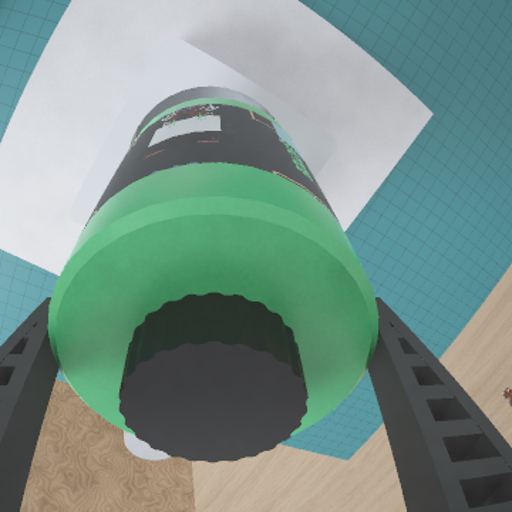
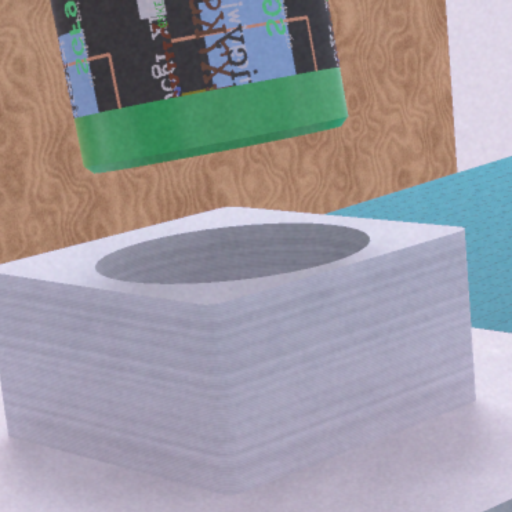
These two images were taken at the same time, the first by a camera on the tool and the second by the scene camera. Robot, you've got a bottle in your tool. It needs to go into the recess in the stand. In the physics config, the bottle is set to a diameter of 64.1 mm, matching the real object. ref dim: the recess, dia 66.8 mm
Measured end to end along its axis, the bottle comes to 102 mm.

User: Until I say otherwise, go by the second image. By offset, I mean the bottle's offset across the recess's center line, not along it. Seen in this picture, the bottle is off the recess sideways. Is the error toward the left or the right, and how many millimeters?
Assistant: Toward the left, 1.0 mm
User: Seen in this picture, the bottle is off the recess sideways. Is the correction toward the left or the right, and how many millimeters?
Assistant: Toward the right, 1.0 mm
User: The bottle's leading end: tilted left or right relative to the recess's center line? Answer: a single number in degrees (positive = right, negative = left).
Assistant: 5
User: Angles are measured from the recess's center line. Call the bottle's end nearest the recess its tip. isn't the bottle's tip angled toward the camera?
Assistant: yes
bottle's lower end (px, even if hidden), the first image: (213, 183)
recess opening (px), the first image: (209, 166)
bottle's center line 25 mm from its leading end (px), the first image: (213, 212)
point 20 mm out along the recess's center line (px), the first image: (213, 177)
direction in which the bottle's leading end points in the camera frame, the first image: [0.00, -0.67, 0.74]
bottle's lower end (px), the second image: (217, 149)
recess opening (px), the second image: (232, 251)
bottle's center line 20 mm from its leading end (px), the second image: (201, 65)
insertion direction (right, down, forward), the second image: [0.10, 0.96, 0.27]
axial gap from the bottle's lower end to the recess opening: 24.7 mm
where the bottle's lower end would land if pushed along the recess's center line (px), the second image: (228, 251)
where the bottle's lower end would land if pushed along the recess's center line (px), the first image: (208, 168)
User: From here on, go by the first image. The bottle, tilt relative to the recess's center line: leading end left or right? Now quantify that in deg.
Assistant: 5° right
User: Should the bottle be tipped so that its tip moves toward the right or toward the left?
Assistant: Its tip should move toward the left.
